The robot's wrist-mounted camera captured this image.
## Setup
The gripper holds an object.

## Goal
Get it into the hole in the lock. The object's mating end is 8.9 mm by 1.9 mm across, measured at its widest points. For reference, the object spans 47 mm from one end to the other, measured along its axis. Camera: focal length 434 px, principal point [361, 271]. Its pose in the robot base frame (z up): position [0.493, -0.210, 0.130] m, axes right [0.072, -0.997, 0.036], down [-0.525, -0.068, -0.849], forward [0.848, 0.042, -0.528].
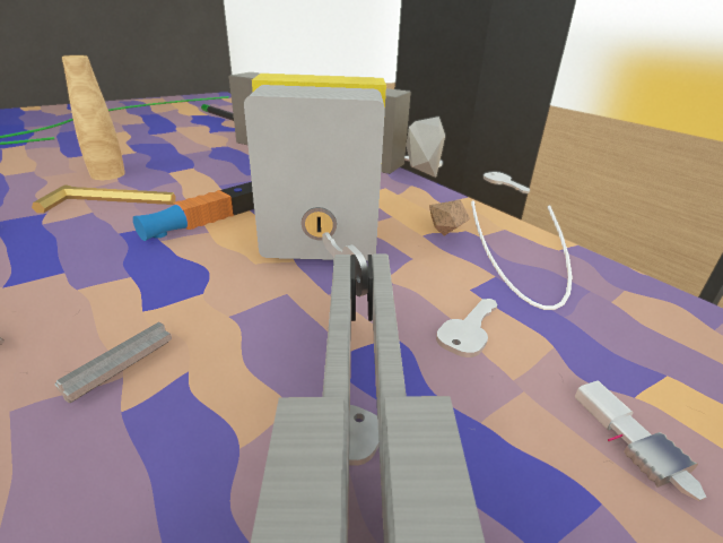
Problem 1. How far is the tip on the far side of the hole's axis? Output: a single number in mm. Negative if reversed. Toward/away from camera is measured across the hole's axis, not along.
-0.8
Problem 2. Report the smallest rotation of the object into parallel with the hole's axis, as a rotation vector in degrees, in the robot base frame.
[0, 0, -26]
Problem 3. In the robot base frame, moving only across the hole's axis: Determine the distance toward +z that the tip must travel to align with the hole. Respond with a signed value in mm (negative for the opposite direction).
-0.3
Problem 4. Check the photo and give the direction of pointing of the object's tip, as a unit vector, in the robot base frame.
[0.86, 0.51, -0.01]
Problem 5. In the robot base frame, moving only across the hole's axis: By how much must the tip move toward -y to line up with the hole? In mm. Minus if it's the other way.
-3.6
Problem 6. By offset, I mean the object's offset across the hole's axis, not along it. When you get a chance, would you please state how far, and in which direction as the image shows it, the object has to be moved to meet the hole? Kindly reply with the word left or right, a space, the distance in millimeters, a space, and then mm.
left 3.6 mm
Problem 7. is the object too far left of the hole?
no
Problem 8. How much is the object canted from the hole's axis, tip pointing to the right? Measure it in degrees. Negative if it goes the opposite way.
-25
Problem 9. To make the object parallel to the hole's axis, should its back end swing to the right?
No
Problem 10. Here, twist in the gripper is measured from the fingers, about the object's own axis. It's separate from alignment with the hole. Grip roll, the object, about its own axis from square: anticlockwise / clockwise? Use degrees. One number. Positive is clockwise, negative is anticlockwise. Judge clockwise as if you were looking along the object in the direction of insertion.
0
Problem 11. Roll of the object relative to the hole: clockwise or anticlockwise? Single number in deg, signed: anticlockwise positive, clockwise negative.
2
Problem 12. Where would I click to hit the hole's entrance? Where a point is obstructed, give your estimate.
[319, 224]
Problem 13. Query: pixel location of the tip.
[324, 236]
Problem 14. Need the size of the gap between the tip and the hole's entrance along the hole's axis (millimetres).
14.3 mm
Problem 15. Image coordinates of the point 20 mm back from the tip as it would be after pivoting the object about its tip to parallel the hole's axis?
[321, 256]
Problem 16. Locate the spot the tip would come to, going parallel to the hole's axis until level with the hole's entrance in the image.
[325, 224]
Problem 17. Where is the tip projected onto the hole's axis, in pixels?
[316, 236]
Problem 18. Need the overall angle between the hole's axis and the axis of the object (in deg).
26°
